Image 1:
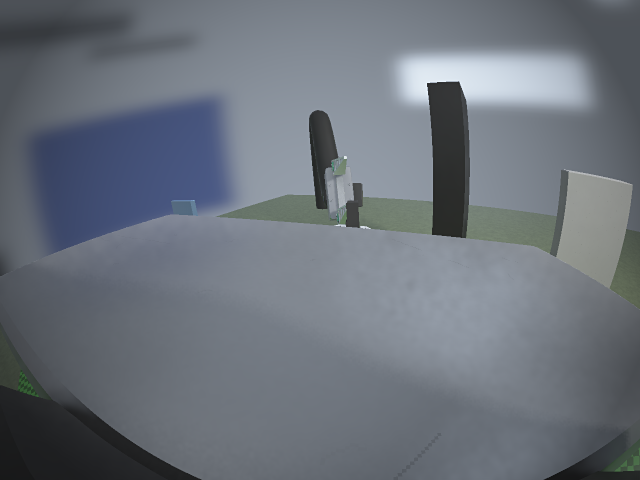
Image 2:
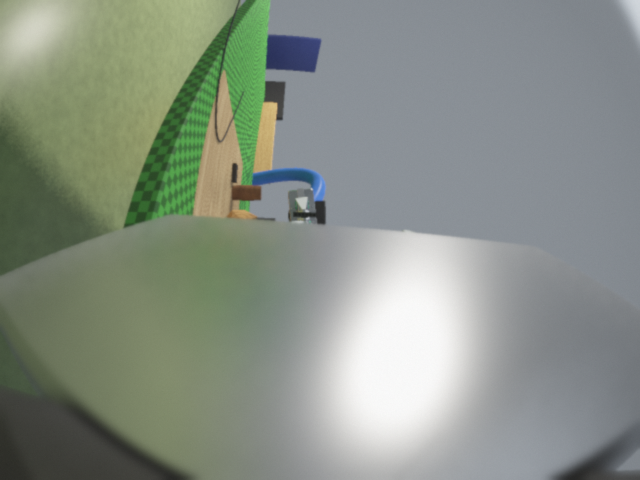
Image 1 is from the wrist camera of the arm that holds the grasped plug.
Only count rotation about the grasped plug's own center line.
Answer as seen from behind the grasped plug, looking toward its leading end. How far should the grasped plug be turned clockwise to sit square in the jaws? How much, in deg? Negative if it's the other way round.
+8

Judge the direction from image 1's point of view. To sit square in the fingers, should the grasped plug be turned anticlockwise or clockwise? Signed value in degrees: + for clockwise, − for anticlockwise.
+8

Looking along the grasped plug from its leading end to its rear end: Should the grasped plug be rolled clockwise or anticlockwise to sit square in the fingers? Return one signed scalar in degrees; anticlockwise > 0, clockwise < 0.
+8

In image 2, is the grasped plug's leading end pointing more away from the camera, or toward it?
Toward
